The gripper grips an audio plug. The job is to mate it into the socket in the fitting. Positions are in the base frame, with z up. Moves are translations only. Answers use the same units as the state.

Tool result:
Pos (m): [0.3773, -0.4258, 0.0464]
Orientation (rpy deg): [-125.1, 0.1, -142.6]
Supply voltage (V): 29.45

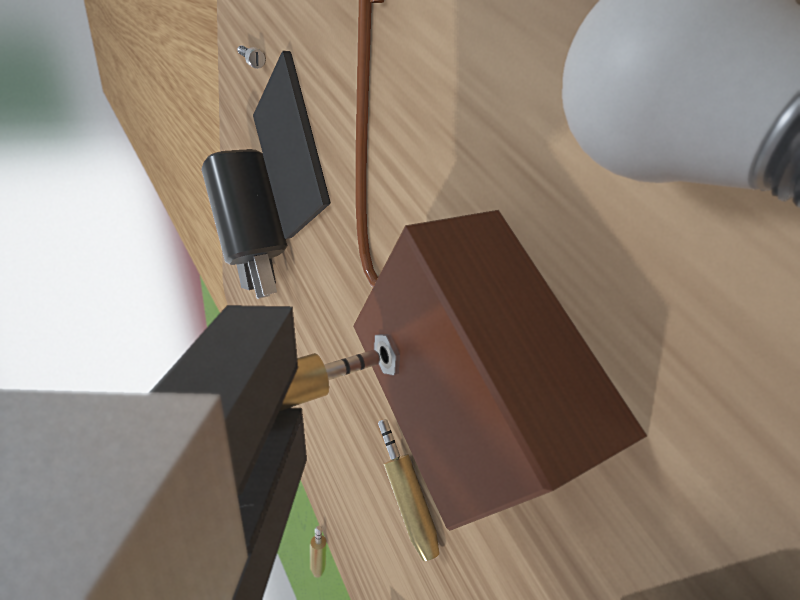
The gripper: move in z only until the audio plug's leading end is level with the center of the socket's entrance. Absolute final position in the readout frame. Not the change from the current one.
[0.3773, -0.4258, 0.0447]
